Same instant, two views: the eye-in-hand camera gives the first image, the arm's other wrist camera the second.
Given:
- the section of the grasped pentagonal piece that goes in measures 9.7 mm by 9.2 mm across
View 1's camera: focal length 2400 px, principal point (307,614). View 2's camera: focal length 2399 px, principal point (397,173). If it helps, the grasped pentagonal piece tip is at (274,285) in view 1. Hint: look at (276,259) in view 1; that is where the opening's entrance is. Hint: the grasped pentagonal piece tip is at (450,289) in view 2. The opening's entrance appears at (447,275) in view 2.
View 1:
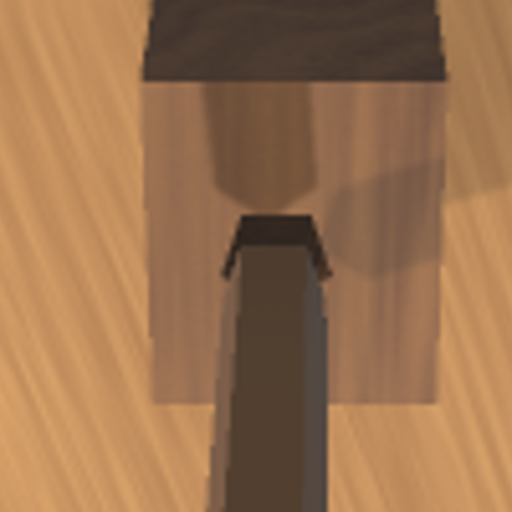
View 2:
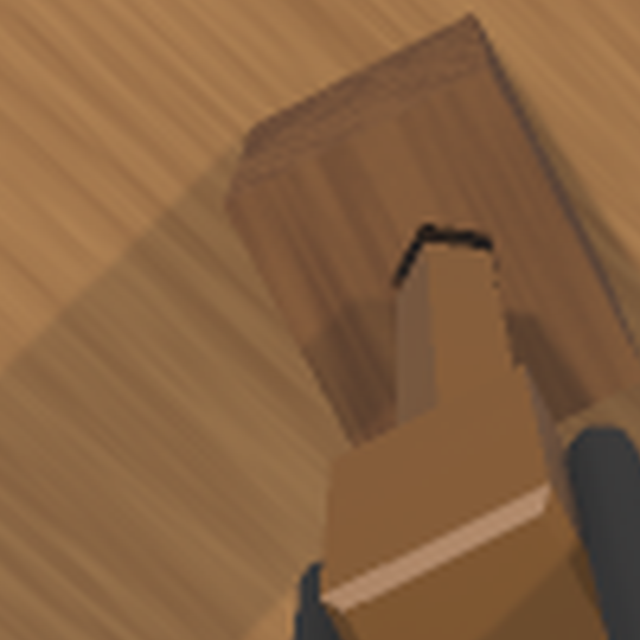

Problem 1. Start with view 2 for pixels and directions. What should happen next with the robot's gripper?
It's lined up and straight, so push it straight in.
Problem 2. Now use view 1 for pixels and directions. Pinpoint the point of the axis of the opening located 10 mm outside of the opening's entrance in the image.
(275,305)
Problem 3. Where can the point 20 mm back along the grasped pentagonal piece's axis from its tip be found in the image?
(270,386)
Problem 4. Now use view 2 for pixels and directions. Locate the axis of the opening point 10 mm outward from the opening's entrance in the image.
(450,300)
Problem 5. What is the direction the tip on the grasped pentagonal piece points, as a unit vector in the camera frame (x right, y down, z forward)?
[0.00, -0.18, 0.98]
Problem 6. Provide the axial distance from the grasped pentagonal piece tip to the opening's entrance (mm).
5.9
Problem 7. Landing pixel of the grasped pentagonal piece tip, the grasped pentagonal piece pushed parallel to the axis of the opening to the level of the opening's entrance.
(449,275)
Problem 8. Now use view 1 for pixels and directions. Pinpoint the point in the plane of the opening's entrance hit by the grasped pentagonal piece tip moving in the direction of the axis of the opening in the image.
(275,258)
